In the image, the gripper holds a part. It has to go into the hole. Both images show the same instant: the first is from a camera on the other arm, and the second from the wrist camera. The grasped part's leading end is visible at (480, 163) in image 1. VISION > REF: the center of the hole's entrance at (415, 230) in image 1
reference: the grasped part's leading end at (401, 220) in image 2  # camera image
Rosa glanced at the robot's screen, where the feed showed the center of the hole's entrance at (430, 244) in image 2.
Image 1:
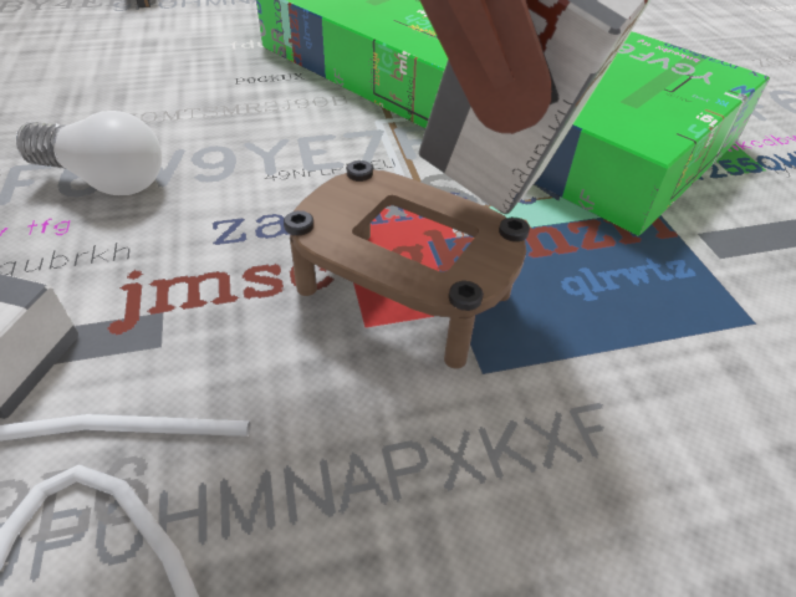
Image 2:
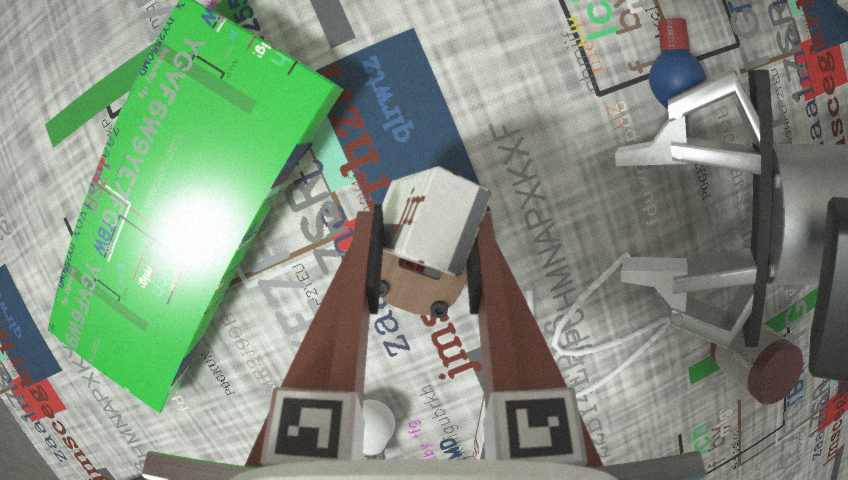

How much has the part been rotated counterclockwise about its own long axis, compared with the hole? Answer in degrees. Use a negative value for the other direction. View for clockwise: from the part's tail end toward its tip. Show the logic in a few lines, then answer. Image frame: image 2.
Across its tip, its midline runs from (389, 251) to (413, 189)
Matched to the hole, that would run from (391, 252) to (412, 189)
So it's rolled about 3° clockwise
Final answer: -3
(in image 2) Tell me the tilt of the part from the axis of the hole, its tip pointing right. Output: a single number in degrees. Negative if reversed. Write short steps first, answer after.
Tip at (401, 220)
30 mm back along its center line: (429, 221)
If it were straight, that would be at (401, 244)
The difference has a component of 29.0 px right
At about 3.69 px/mm, that's 29.0 / 3.69 = 7.9 mm
Its tail end leans asin(7.9 / 30) = 15° that way, so its tip points left
Final answer: -15
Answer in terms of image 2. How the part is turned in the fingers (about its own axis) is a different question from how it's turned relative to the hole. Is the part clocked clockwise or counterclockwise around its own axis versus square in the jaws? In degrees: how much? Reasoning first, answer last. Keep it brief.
Across its tip, its midline runs from (389, 251) to (413, 189)
Square in the fingers, that would run from (401, 253) to (401, 187)
So it's rolled about 22° clockwise
Final answer: clockwise, 22°
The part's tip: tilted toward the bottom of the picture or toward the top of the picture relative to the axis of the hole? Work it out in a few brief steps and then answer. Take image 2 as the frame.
Tip at (401, 220)
30 mm back along its center line: (429, 221)
If it were straight, that would be at (401, 244)
The difference has a component of 21.2 px toward the top of the picture
At about 3.58 px/mm, that's 21.2 / 3.58 = 5.9 mm
Its tail end leans asin(5.9 / 30) = 11° that way, so its tip points toward the bottom of the picture
Final answer: down
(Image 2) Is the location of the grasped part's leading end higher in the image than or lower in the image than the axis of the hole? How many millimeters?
higher, 11.9 mm
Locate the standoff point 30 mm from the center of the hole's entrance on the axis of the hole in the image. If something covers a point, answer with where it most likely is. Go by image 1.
(424, 102)
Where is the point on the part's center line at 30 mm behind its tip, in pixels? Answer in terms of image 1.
(534, 48)
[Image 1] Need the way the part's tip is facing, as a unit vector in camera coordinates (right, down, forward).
[-0.18, 0.44, 0.88]
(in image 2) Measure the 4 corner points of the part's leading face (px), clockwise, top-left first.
(393, 180), (434, 198), (410, 259), (368, 243)
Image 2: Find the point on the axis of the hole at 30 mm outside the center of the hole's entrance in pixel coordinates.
(435, 271)
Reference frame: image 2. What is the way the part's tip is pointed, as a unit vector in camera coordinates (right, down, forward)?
[-0.30, -0.05, 0.95]
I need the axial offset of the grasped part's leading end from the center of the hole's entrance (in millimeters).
12.1 mm
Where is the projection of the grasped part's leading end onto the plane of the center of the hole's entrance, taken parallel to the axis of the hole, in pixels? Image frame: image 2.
(401, 213)
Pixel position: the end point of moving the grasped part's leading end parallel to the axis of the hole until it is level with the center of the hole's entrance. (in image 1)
(473, 209)
